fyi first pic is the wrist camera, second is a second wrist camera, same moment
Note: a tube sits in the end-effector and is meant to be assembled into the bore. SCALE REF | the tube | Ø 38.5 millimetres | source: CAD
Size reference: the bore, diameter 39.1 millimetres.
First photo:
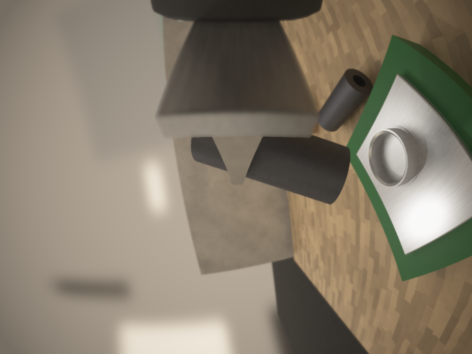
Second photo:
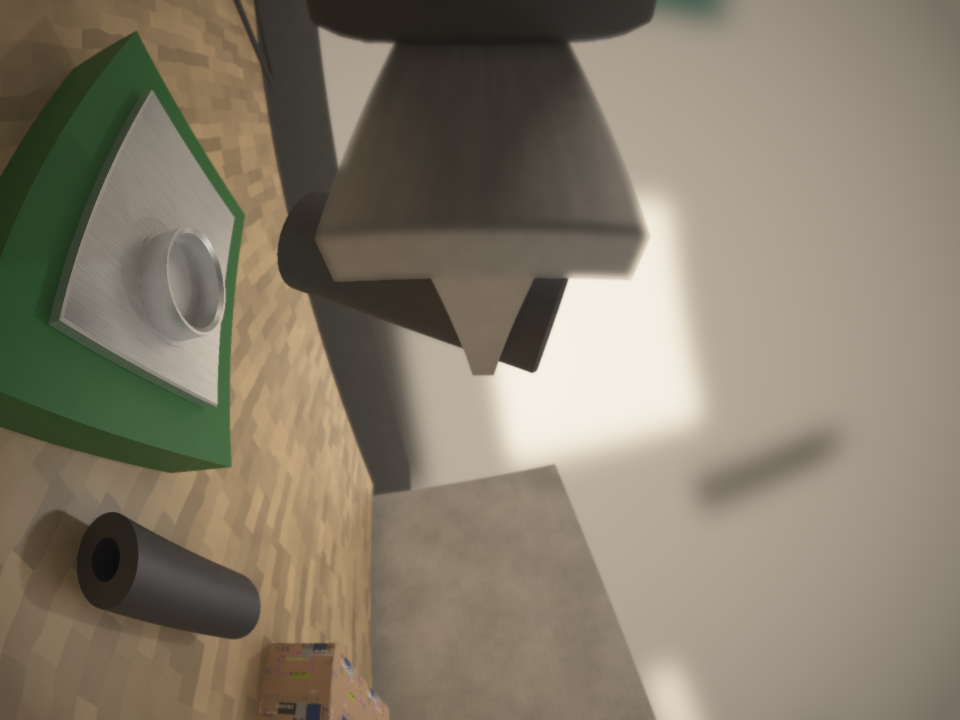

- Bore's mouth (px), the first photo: [385, 158]
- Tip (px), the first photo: [338, 175]
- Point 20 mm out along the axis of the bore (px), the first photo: [367, 162]
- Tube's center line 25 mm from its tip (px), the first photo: [302, 163]
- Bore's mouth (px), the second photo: [198, 279]
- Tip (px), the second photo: [311, 240]
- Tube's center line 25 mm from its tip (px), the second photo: [366, 256]
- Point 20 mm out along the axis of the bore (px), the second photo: [240, 267]
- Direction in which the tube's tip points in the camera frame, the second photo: [-0.93, -0.33, 0.13]
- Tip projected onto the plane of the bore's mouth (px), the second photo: [201, 268]
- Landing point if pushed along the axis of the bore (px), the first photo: [389, 164]
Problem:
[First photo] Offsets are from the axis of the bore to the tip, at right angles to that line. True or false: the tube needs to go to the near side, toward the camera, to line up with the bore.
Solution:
False
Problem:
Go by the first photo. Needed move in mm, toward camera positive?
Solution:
-2 mm
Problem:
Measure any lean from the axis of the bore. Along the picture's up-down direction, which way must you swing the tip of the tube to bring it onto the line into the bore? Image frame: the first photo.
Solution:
Upward
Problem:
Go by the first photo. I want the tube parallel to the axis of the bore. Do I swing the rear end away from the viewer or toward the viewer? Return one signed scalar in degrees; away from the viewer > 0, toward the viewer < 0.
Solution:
-15
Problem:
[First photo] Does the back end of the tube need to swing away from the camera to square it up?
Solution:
No
